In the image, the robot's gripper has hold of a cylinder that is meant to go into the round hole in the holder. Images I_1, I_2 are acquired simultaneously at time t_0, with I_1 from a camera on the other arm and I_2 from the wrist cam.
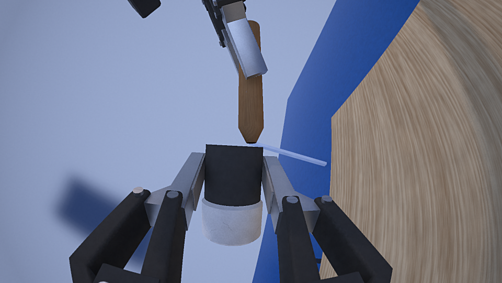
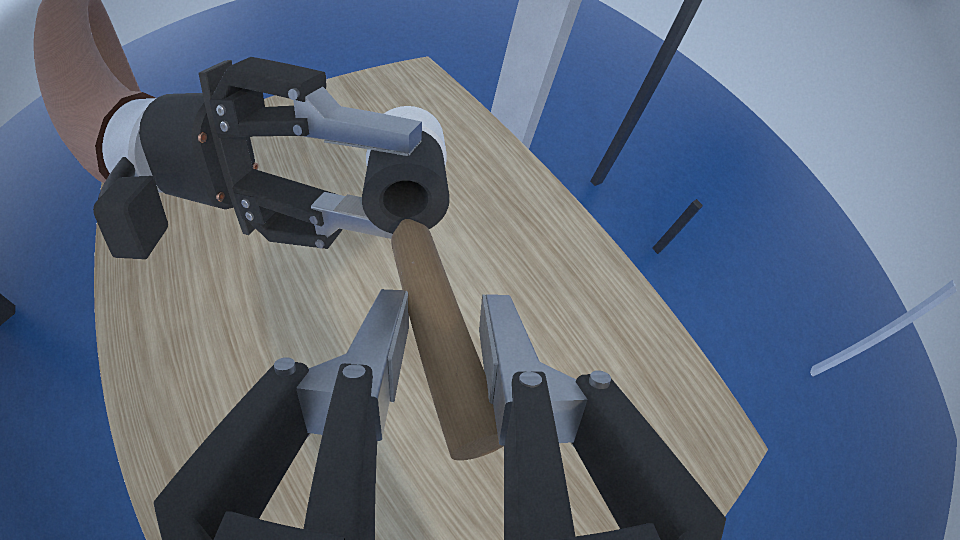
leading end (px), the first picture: [251, 142]
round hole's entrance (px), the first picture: [234, 145]
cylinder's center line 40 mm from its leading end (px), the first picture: [250, 81]
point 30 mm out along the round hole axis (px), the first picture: [237, 94]
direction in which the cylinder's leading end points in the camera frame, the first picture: [0.01, 0.98, -0.19]
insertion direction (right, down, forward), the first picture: [-0.05, 1.00, -0.02]
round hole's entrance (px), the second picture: [405, 201]
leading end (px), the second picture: [406, 225]
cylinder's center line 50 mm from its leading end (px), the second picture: [438, 324]
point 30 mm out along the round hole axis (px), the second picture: [405, 257]
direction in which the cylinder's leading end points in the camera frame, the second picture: [-0.32, -0.67, 0.67]
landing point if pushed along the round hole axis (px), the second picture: [406, 221]
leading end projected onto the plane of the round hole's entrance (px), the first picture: [251, 146]
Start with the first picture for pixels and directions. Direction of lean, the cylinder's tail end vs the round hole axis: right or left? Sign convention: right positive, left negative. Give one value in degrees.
-3
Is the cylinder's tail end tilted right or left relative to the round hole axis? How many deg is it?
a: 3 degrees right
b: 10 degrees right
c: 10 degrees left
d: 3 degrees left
d
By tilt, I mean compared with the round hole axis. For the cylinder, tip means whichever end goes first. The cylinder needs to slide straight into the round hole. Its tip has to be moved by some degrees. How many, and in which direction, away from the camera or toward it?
10 degrees, away from the camera.
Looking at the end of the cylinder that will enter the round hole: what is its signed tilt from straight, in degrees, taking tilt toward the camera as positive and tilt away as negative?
10°
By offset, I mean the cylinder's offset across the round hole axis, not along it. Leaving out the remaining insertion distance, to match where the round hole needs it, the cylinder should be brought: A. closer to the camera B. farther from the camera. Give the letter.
A
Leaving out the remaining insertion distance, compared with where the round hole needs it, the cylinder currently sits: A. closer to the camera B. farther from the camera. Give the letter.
B
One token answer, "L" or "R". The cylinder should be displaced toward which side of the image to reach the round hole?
L
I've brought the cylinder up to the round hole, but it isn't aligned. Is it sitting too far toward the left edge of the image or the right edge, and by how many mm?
The right edge, 10 mm
